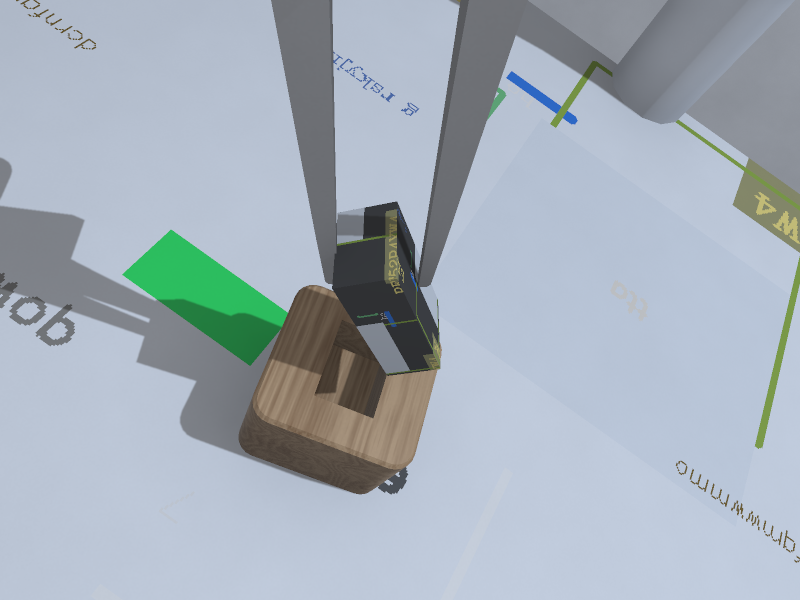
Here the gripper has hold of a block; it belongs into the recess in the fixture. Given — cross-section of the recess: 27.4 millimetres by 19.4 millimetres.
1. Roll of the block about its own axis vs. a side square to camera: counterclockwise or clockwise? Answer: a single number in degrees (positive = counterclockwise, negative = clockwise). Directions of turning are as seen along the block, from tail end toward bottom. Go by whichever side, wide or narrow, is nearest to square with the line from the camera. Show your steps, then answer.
Across its bottom, its midline runs from (388, 340) to (439, 333)
Square to the camera, that would run from (389, 349) to (437, 325)
So it's rolled about 22° clockwise
Final answer: -22
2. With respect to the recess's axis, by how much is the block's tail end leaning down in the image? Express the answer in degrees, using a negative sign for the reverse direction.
-6
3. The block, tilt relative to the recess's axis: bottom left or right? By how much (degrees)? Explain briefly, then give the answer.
Bottom at (413, 337)
30 mm back along its center line: (384, 280)
If it were straight, that would be at (451, 291)
The difference has a component of 61.3 px left
At about 3.67 px/mm, that's 61.3 / 3.67 = 16.7 mm
Its tail end leans asin(16.7 / 30) = 34° that way, so its bottom points right
Final answer: right, 34°
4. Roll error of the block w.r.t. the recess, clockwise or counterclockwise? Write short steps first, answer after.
Across its bottom, its midline runs from (388, 340) to (439, 333)
Matched to the recess, that would run from (389, 334) to (438, 339)
So it's rolled about 16° counterclockwise
Final answer: counterclockwise
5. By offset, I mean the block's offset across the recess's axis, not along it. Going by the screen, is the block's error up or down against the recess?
The error is up on the screen.
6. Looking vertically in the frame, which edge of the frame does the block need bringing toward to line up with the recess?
The bottom edge
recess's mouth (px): (357, 367)
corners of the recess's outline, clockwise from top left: (341, 319), (397, 342), (373, 418), (313, 395)
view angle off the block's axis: 34°
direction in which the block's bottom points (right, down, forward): [0.27, 0.54, 0.80]
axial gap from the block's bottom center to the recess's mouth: 18.3 mm
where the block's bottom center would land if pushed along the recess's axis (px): (394, 359)
